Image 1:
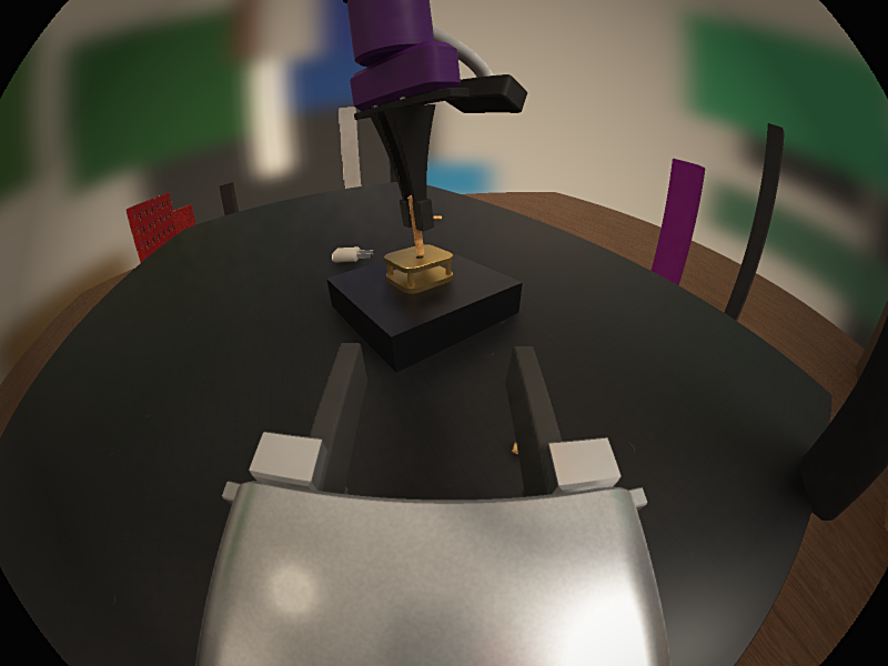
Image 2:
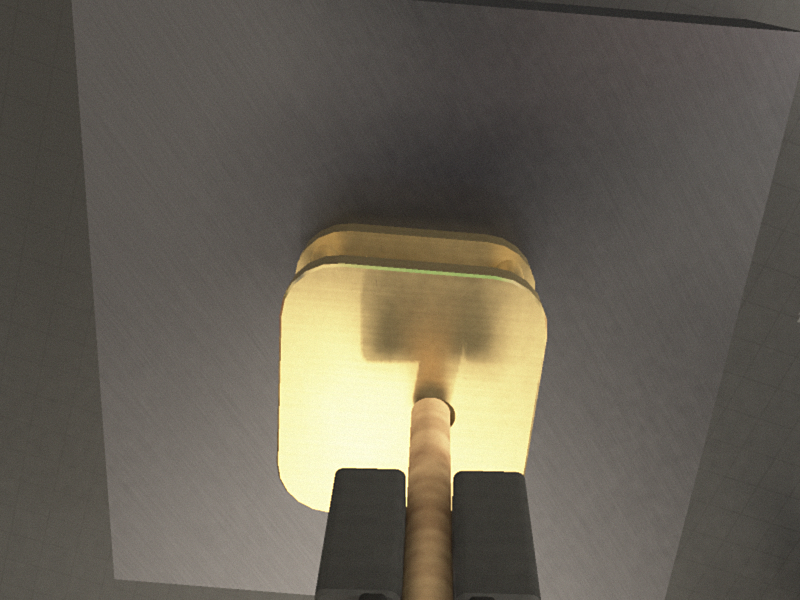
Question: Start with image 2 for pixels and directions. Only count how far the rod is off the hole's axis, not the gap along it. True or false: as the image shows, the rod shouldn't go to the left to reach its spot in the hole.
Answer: True
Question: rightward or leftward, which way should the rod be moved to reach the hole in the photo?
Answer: rightward
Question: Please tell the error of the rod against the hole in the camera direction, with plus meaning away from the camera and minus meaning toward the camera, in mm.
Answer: -2.0 mm
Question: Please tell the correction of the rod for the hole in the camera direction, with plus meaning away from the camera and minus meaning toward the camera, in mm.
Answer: +2.0 mm
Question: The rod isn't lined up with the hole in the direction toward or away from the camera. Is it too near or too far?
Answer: Too near
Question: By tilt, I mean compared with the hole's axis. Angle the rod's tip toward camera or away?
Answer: away
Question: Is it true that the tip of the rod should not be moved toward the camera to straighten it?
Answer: Yes
